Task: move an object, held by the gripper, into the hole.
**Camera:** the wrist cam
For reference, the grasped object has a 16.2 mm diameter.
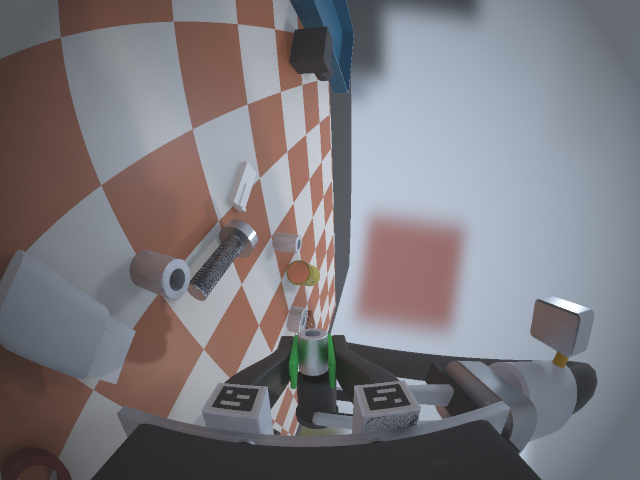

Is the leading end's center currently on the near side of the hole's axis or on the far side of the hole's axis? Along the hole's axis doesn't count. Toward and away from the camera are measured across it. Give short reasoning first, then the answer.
Leading end at (313, 368), hole at (316, 375)
Gap along the axis ≈ 3.2 mm
Pushed straight in, it lands at (313, 373)
Its miss has a component of 2.1 px to the far side
Scale that way ≈ 0.89 px/mm
Offset = 2.1 / 0.89 = 2.4 mm
So: Far side
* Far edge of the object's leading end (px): (313, 361)
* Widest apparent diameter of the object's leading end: 29 px
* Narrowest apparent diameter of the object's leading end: 14 px
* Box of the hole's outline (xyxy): [300, 367, 331, 383]
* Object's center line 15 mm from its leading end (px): (312, 345)
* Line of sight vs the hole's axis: 58°
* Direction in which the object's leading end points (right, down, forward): [0.02, 1.00, 0.03]
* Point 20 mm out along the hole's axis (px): (315, 343)
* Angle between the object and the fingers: 90°
